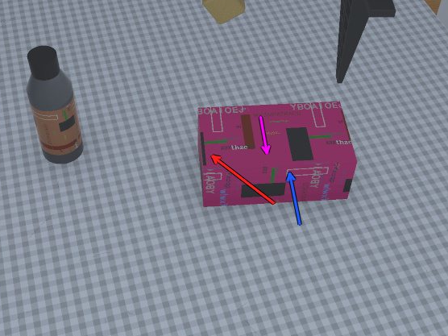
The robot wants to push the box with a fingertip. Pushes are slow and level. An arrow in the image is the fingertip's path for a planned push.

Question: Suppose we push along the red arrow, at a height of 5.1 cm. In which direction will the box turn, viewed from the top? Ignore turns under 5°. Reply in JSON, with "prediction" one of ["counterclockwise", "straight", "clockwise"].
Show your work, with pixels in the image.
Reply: The push goes from (273, 202) to (212, 156).
In the image, it goes mostly left.
The center of mass is at (272, 153). Projected to the push's height, it's at (274, 139).
The push's line passes below the center of mass.
Pushing left, below the center of mass, turns it clockwise.
Answer: {"prediction": "clockwise"}
